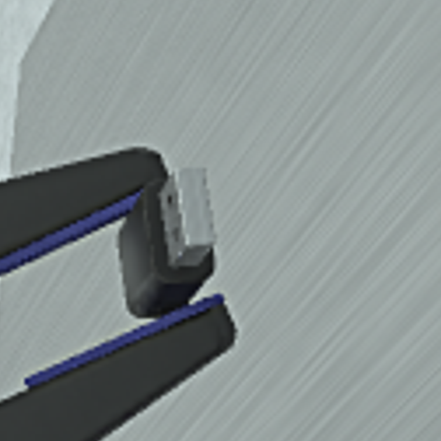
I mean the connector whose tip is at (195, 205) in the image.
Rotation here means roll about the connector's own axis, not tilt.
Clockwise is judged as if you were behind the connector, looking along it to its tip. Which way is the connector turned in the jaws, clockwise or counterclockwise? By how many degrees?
Counterclockwise, 17°
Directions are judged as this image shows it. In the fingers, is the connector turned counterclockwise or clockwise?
Clockwise
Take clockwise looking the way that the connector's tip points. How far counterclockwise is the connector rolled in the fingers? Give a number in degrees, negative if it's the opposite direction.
17
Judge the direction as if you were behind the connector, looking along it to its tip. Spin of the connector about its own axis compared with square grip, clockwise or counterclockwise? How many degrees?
Counterclockwise, 17°
